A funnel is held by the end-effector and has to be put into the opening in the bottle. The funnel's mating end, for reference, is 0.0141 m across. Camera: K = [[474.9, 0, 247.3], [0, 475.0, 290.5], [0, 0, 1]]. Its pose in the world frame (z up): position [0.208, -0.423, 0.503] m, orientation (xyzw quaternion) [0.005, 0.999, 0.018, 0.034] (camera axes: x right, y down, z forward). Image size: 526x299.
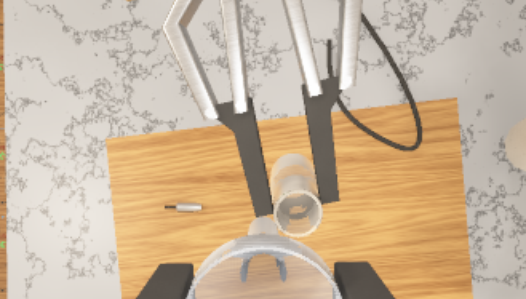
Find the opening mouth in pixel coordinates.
(297, 214)

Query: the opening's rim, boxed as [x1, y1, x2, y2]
[276, 193, 319, 234]

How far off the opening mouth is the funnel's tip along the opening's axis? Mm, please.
Hard to tell from this far: about 40 to 65 mm. A closer look would settle it.

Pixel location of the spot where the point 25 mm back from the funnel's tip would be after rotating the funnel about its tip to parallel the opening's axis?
(260, 252)

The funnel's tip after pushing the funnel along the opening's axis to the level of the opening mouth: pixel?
(266, 197)

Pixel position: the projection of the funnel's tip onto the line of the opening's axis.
(302, 250)

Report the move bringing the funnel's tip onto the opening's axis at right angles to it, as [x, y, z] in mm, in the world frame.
[-15.6, 7.9, -3.3]

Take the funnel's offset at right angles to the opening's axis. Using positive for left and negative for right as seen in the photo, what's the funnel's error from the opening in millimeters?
+15.9 mm

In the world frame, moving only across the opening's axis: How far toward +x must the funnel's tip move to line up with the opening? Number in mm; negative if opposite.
-15.6

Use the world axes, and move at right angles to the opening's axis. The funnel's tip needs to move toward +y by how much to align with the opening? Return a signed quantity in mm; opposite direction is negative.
+7.9

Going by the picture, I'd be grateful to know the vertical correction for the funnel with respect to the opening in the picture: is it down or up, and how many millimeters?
Down, 8.0 mm

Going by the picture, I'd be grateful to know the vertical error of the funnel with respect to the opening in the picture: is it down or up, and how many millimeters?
Up, 8.0 mm

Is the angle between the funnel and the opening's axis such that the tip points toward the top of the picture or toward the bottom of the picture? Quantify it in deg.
1 degree down

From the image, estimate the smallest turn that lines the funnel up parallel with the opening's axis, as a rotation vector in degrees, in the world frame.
[-1, 2, -1]

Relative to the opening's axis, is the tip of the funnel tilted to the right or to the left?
Left

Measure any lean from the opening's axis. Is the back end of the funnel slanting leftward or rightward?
It slants rightward.
